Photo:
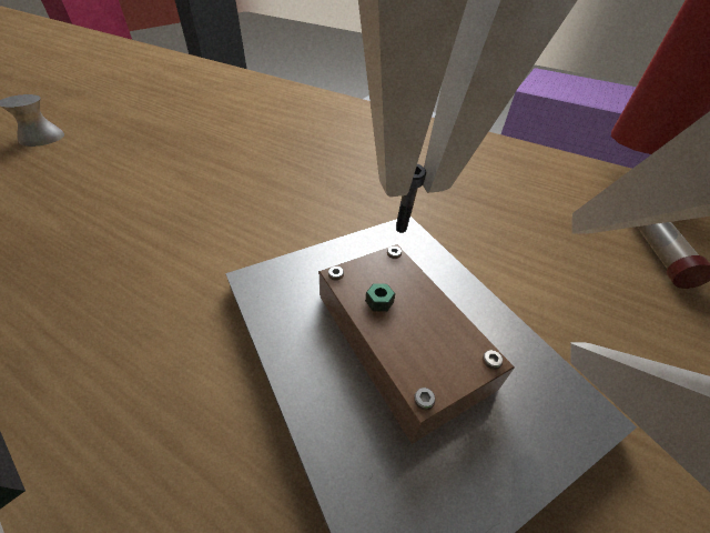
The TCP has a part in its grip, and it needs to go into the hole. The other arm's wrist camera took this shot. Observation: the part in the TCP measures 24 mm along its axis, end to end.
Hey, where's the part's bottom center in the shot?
[401, 228]
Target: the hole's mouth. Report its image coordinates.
[380, 292]
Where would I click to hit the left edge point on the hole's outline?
[374, 291]
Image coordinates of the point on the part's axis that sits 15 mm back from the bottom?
[408, 195]
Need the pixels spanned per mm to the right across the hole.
2.6
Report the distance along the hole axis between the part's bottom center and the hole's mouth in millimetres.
29.9 mm
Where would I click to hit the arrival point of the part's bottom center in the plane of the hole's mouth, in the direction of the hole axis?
[390, 290]
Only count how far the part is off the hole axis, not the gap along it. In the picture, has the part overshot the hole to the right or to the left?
It has overshot to the right.
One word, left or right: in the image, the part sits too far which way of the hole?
right
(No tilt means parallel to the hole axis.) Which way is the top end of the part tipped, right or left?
It's tipped right.
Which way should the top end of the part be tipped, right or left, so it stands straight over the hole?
It should be tipped left.
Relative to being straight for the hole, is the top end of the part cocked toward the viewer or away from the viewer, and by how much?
Toward the viewer, 13.2°
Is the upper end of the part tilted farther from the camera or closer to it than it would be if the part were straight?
closer
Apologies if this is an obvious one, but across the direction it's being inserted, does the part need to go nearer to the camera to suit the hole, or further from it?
nearer
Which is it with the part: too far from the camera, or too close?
Too far from the camera, 1.6 mm.
